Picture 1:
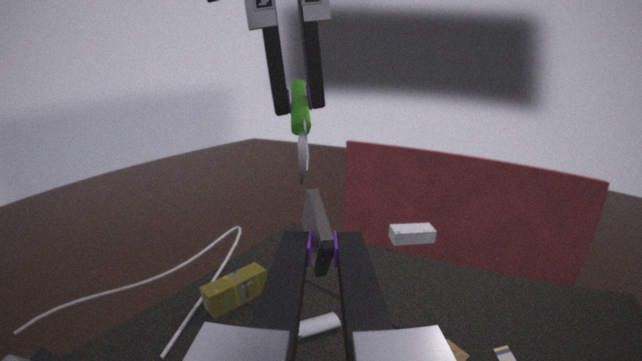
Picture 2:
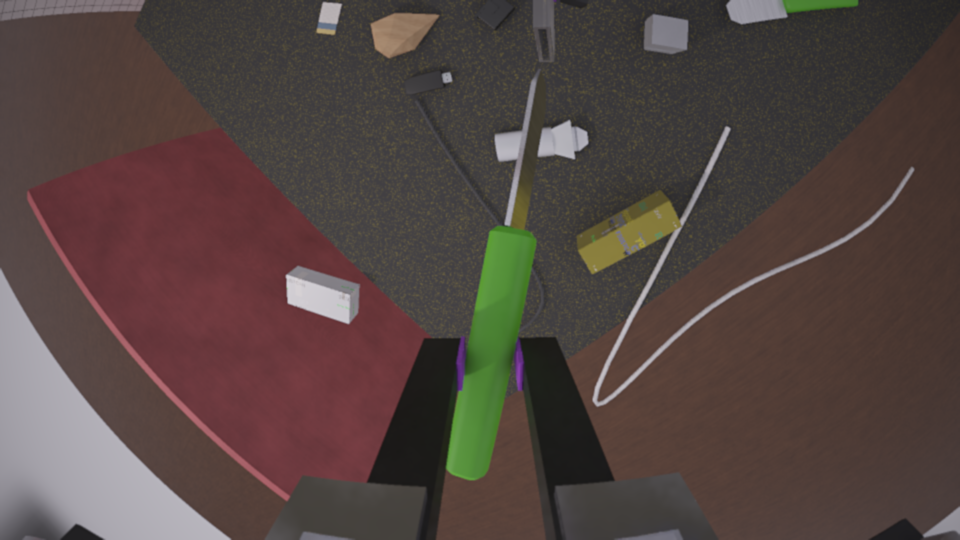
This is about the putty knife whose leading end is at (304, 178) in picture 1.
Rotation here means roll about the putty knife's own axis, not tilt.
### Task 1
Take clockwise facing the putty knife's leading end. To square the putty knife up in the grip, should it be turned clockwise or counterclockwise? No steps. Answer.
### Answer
Counterclockwise
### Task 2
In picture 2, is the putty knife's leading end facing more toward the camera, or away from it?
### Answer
Away
